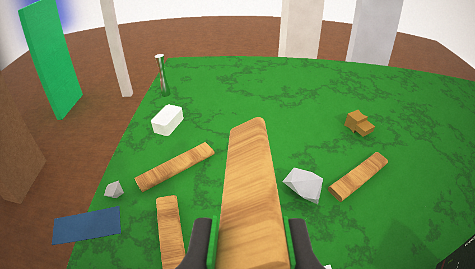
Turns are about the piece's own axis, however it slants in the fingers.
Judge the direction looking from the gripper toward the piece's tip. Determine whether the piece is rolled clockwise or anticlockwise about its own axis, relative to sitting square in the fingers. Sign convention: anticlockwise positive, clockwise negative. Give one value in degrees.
28
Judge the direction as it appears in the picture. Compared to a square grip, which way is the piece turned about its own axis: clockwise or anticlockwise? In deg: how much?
28° anticlockwise
